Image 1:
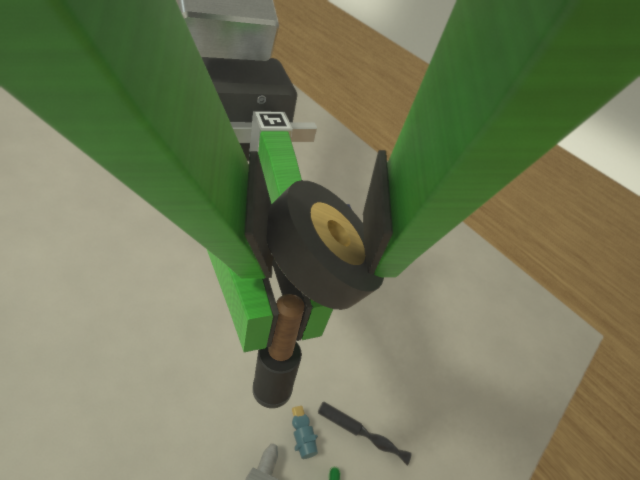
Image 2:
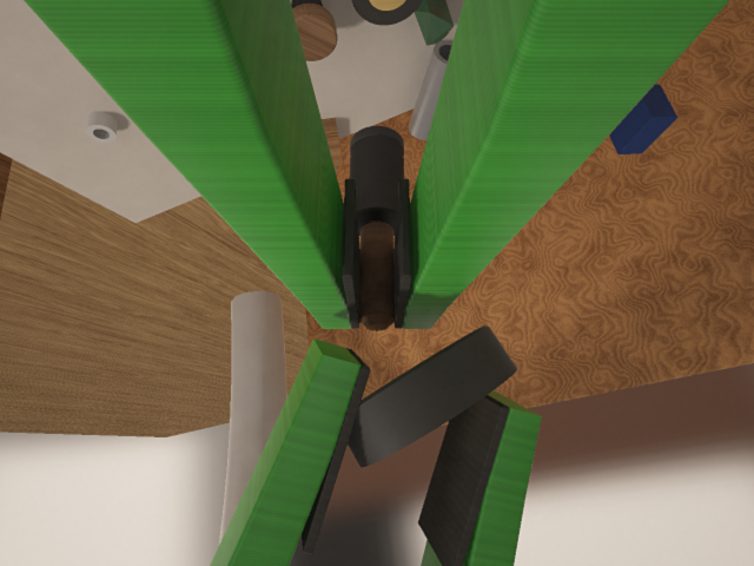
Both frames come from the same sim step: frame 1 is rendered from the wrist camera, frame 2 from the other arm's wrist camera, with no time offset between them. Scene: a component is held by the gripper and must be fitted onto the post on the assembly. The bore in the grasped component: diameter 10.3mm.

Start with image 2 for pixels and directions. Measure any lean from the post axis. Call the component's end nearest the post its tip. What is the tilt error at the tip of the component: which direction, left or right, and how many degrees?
Left, 30.6°
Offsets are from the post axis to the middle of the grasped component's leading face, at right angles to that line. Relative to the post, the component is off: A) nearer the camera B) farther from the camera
A
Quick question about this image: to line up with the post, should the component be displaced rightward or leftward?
It should be displaced leftward.
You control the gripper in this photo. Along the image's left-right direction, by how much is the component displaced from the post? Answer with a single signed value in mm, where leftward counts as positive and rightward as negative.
-8.6 mm
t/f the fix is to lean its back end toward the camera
true
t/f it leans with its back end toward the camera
false
